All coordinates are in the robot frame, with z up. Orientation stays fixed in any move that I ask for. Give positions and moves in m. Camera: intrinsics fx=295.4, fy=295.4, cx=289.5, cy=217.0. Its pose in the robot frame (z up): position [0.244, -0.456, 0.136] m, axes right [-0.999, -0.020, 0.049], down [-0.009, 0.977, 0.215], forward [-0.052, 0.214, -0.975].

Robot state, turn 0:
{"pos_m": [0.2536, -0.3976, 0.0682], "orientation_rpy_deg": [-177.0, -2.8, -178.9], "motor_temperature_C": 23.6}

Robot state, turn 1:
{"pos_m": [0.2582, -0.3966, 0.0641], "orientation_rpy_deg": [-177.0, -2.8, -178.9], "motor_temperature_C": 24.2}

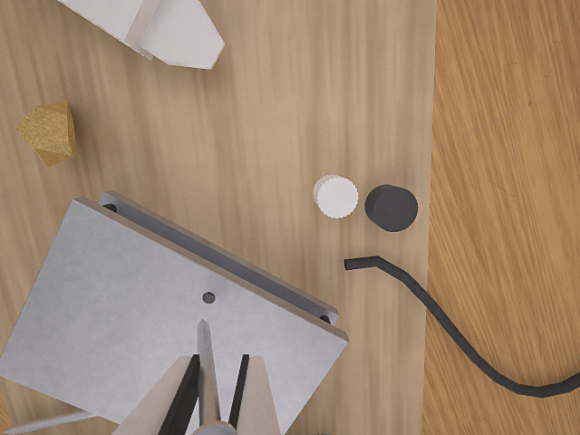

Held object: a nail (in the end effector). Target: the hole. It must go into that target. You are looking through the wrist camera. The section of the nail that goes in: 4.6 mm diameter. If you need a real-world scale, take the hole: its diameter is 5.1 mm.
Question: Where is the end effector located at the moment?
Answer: [0.2582, -0.3966, 0.0641]

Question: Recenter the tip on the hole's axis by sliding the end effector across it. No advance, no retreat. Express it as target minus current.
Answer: [-0.0016, -0.0064, 0.0000]

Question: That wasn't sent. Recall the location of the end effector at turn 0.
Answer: [0.2536, -0.3976, 0.0682]

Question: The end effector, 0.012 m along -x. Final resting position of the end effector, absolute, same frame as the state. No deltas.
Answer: [0.2462, -0.3966, 0.0641]

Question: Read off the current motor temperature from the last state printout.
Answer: 24.2 C
